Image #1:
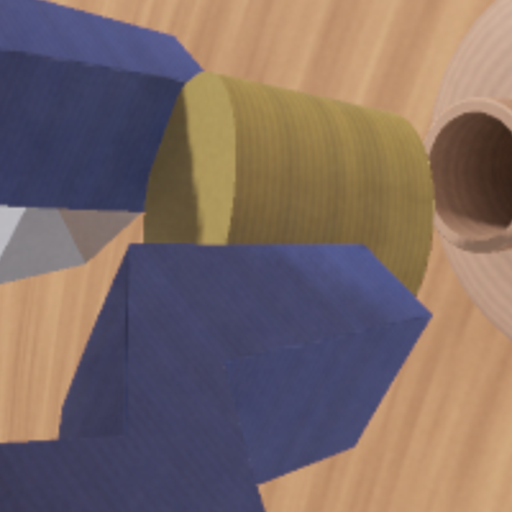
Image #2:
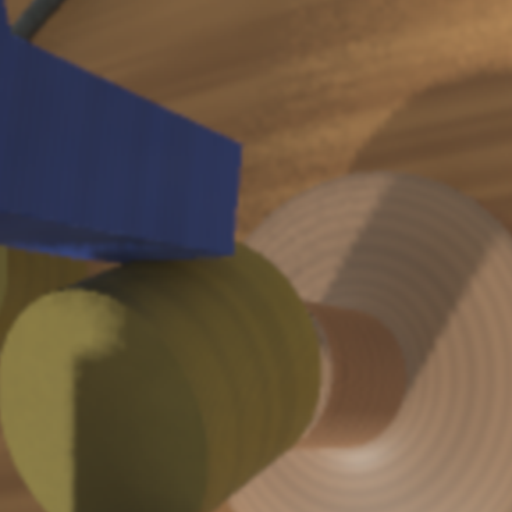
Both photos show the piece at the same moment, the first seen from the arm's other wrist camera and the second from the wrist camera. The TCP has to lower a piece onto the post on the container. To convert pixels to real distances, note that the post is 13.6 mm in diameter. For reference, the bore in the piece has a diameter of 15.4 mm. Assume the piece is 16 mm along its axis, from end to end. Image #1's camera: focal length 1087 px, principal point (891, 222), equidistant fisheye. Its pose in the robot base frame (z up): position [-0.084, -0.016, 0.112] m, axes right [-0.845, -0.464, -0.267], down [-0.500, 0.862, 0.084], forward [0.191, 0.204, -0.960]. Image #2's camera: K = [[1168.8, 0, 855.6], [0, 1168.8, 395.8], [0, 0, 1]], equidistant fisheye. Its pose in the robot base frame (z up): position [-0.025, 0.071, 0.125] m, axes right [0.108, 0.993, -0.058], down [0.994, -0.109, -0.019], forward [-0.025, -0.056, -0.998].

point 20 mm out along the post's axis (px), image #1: (312, 189)
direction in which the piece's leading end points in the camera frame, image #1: [0.53, 0.12, 0.84]
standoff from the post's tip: 12.2 mm
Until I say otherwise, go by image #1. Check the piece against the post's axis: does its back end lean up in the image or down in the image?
up
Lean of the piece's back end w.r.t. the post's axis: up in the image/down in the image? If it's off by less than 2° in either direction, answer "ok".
up
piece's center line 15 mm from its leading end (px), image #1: (200, 203)
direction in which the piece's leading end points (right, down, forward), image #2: [0.05, -0.32, 0.94]
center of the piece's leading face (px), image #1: (372, 228)
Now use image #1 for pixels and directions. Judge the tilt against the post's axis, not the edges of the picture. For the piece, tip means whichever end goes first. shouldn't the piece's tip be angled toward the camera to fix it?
no
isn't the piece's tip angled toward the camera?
yes
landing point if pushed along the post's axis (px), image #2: (299, 360)
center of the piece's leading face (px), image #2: (221, 353)
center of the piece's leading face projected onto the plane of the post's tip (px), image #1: (465, 216)
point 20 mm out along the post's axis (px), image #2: (124, 362)
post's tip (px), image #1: (475, 175)
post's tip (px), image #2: (265, 372)
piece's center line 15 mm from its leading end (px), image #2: (107, 420)
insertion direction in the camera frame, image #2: [0.06, 0.02, 1.00]
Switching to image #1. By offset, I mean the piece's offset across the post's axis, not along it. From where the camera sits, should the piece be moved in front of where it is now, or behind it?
in front
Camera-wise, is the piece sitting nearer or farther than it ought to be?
farther
